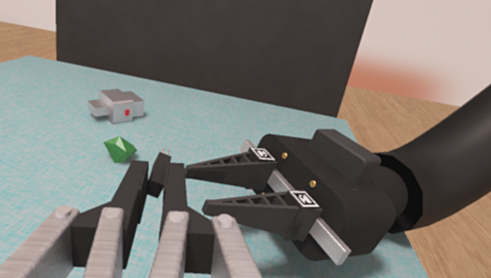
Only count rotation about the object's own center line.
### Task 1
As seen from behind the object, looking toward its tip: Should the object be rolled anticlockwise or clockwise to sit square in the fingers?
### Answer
Anticlockwise
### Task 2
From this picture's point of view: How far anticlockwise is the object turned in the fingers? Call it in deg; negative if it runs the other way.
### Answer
-21
